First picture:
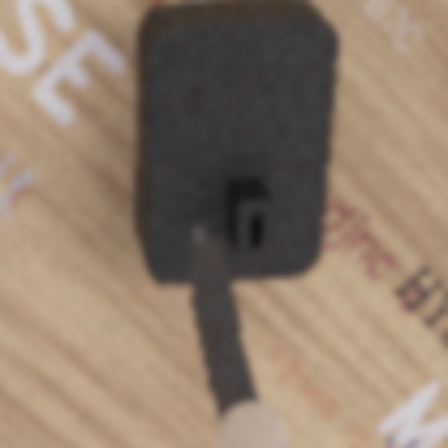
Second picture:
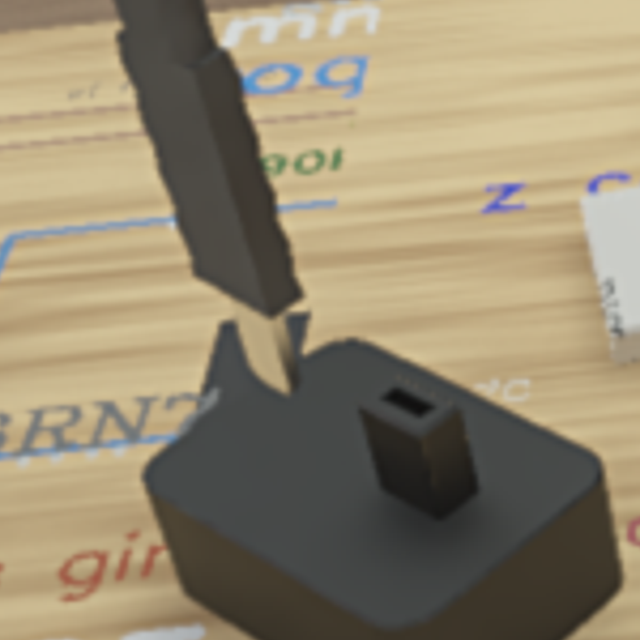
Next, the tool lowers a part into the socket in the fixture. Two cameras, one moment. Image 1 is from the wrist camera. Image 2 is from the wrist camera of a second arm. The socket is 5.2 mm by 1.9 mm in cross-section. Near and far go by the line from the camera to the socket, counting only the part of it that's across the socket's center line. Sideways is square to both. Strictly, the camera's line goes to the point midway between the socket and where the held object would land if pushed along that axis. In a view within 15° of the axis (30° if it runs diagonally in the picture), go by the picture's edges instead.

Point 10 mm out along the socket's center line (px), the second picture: (383, 306)
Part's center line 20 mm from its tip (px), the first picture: (214, 310)
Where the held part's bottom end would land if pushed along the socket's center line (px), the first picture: (188, 218)

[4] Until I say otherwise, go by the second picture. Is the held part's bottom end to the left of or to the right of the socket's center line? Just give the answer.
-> Left
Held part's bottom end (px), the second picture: (280, 384)
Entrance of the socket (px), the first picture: (256, 230)

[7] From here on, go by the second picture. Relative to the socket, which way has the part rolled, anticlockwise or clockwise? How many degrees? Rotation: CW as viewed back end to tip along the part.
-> Unclear from this view: probably between 23° clockwise and 8° anticlockwise. I'd look again from closer, or from another side.
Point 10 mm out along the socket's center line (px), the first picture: (271, 259)
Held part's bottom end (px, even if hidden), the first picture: (196, 238)
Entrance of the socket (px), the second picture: (407, 402)
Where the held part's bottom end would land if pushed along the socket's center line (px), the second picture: (300, 453)
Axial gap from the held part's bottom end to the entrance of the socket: 7.2 mm

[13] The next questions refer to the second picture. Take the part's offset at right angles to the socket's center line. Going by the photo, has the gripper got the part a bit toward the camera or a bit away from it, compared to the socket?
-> A bit toward the camera, 2.9 mm.

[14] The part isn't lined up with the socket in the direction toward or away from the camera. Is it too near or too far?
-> Too near

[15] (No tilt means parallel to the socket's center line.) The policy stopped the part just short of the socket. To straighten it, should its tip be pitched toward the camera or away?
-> Its tip should be pitched toward the camera.

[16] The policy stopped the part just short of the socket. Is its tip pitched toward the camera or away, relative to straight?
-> Its tip is pitched away from the camera.

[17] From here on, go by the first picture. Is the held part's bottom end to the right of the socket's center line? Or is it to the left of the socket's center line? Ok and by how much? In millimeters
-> Left, 7.5 mm

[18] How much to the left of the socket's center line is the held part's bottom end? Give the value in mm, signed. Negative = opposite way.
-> 7.5
